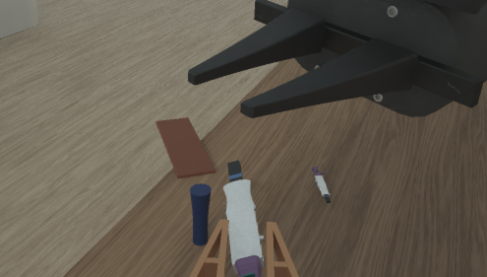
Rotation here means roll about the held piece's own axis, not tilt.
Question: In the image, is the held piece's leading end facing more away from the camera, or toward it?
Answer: Away

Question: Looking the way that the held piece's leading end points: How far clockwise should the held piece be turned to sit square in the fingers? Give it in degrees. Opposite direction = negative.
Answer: 15
